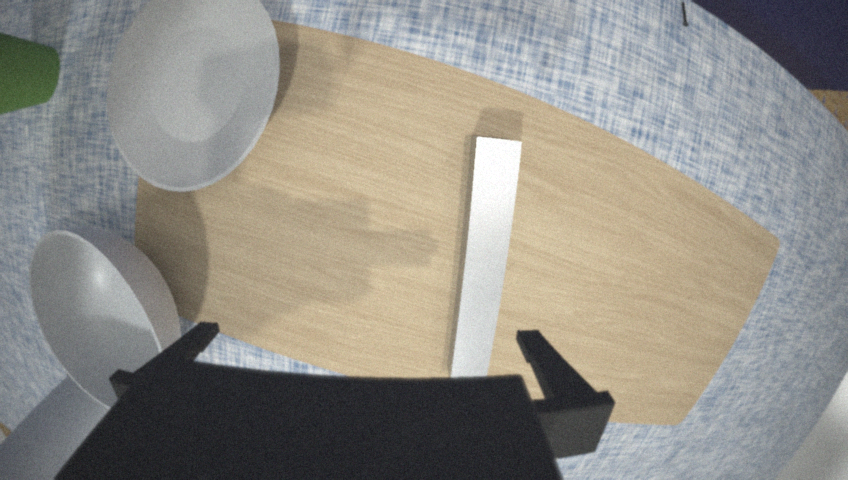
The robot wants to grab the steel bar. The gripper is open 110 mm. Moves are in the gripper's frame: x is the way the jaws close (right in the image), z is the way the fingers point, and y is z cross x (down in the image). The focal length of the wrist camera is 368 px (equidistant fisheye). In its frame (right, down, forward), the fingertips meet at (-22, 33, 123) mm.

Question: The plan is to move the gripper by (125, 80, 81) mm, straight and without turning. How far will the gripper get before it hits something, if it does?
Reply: All the way

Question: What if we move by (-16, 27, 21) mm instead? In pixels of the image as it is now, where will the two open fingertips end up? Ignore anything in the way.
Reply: (222, 350) and (460, 361)

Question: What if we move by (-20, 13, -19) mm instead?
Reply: (162, 376) and (463, 400)

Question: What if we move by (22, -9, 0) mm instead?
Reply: (267, 308) and (577, 308)

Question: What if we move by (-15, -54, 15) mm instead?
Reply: (184, 178) and (478, 172)

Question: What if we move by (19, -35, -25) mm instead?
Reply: (213, 265) and (616, 268)

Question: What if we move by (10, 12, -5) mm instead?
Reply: (242, 364) and (540, 369)

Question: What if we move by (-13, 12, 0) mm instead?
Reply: (199, 349) and (477, 362)

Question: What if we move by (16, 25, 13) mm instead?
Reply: (277, 364) and (536, 365)
